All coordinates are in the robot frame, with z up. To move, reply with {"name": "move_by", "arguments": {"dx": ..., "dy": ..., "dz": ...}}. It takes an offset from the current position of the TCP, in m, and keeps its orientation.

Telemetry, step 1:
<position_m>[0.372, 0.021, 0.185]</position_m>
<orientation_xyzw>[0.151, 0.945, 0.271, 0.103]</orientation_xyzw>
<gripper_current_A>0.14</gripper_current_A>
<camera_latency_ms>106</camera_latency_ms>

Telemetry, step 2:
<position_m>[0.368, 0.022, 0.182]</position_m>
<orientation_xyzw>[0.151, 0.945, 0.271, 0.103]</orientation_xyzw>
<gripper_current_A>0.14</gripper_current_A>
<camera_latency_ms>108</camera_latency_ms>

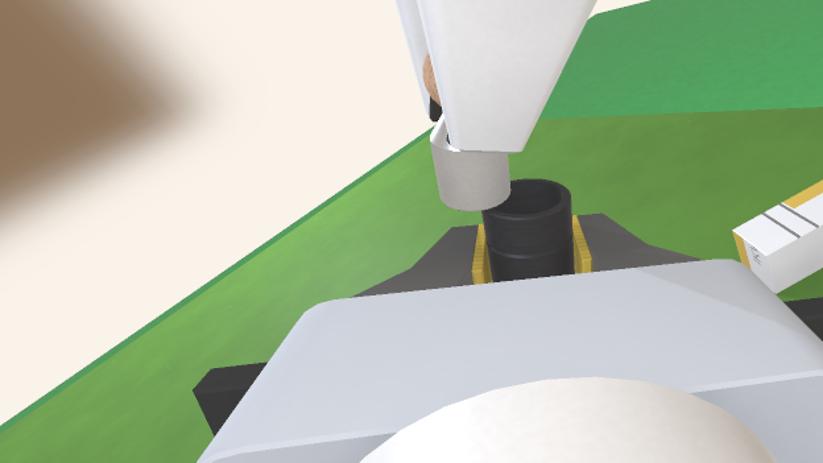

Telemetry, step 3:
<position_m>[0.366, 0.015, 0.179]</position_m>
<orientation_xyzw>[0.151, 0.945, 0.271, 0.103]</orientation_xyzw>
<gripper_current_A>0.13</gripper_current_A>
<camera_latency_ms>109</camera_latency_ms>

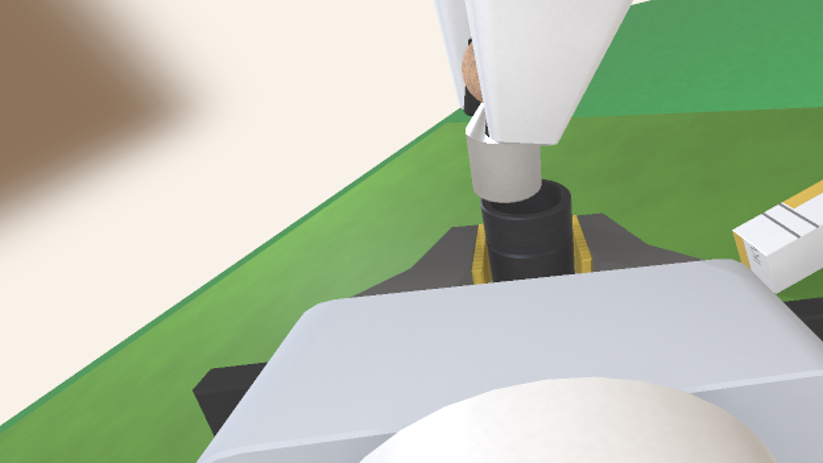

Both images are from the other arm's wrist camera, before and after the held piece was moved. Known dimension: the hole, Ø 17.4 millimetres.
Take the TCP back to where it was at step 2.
{"name": "move_by", "arguments": {"dx": 0.002, "dy": 0.007, "dz": 0.003}}
